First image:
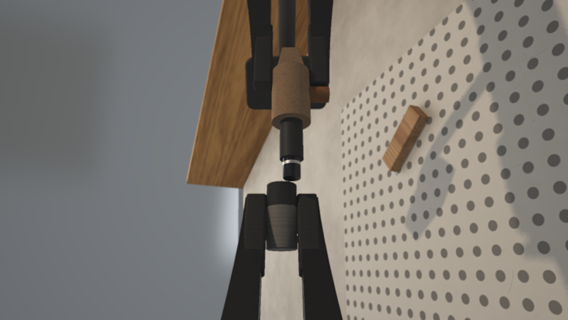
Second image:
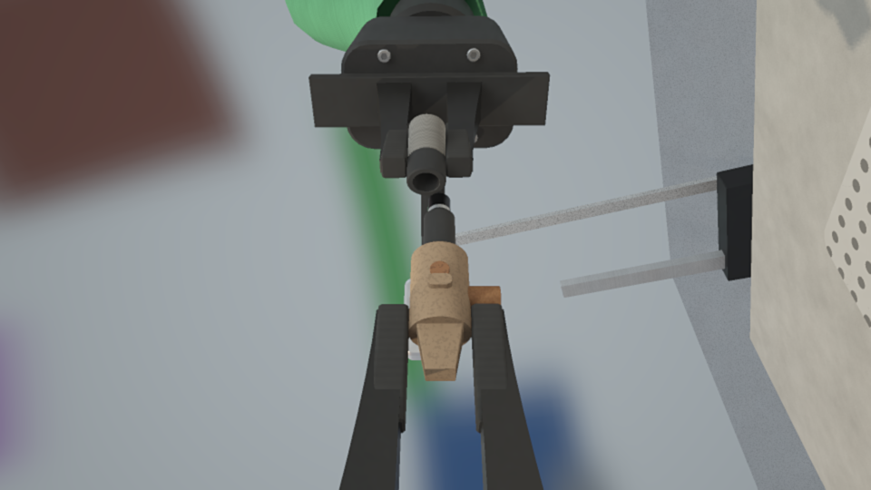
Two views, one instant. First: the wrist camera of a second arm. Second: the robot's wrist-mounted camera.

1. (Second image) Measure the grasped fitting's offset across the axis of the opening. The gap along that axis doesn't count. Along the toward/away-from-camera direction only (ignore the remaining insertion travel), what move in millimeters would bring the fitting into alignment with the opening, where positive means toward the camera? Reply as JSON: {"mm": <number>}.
{"mm": 7.1}

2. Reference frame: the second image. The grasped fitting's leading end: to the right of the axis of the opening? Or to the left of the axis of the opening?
right

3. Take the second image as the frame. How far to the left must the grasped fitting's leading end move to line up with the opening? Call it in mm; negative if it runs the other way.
3.8

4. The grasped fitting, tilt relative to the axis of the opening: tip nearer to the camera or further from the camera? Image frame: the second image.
further

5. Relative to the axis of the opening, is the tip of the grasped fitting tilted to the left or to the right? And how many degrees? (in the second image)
0 deg

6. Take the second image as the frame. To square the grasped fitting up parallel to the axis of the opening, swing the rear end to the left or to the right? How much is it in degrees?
0 deg
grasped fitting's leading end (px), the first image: (291, 178)
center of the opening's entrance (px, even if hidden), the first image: (281, 184)
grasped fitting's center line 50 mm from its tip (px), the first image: (290, 64)
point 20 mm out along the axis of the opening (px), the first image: (281, 136)
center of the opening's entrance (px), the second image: (426, 182)
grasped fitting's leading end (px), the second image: (439, 200)
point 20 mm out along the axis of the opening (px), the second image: (425, 237)
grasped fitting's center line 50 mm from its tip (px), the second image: (440, 350)
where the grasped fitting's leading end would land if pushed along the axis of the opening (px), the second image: (439, 199)
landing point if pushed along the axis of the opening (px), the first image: (291, 179)
